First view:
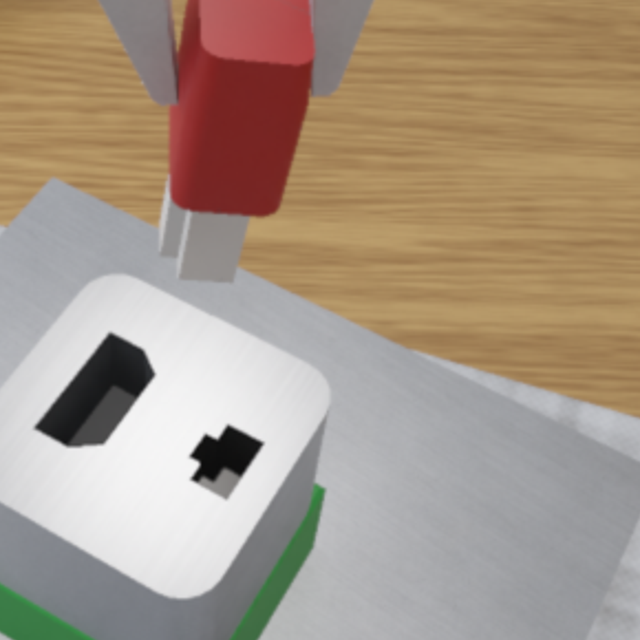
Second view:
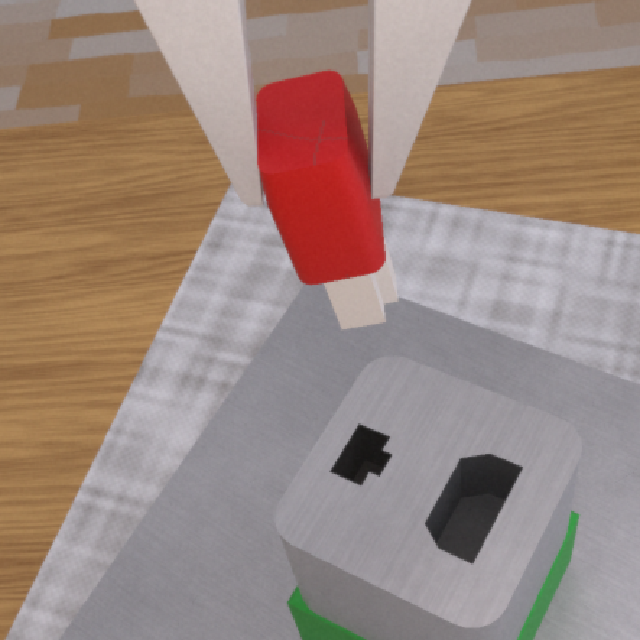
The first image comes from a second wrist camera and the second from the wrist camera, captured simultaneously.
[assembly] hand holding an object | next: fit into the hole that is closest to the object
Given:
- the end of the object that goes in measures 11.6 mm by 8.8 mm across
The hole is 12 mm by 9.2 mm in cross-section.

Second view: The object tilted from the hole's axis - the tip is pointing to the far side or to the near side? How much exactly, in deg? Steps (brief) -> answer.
Tip at (361, 295)
30 mm back along its center line: (313, 158)
If it were straight, that would be at (340, 150)
The difference has a component of 2.0 px to the near side
At about 5.59 px/mm, that's 2.0 / 5.59 = 0.4 mm
Its tail end leans asin(0.4 / 30) = 1° that way, so its tip points to the far side
Answer: 1° to the far side
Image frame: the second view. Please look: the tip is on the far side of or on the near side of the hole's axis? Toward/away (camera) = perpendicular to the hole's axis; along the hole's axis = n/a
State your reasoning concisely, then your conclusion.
The second view: tip at (361, 295), hole at (360, 454)
The first view: tip at (204, 245), hole at (227, 461)
Let g be the gap along the axis, d the offset away from the second view's camera, and s the offset to the right in the second view
s ≈ 4.6 mm
In the second view it looks 23.5 mm out along the axis: 0.49 g + 0.87 d - 0.02 s = 23.5
In the first view it looks 25.9 mm out along the axis: 0.49 g - 0.86 d - 0.15 s = 25.9
Solving: g = 51.2 mm, d = -1.7 mm
Answer: Near side
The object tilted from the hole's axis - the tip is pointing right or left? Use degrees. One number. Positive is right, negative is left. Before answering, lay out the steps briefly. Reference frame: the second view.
Tip at (361, 295)
30 mm back along its center line: (313, 158)
If it were straight, that would be at (340, 150)
The difference has a component of 27.8 px left
At about 7.89 px/mm, that's 27.8 / 7.89 = 3.5 mm
Its tail end leans asin(3.5 / 30) = 7° that way, so its tip points right
Answer: 7
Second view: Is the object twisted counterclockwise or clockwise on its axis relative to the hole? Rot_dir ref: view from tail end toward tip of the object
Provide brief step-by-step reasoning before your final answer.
Across its tip, its midline runs from (333, 300) to (390, 290)
Matched to the hole, that would run from (336, 287) to (386, 303)
So it's rolled about 32° counterclockwise
Answer: Counterclockwise
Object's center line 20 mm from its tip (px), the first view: (229, 128)
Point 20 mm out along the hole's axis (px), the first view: (232, 392)
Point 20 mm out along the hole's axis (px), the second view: (350, 399)
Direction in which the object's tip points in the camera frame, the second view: [0.25, 0.50, 0.83]
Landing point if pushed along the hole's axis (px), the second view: (384, 458)
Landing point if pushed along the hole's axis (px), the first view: (197, 452)
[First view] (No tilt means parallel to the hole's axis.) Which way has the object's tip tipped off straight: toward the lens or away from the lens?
Toward the lens, by 2°.
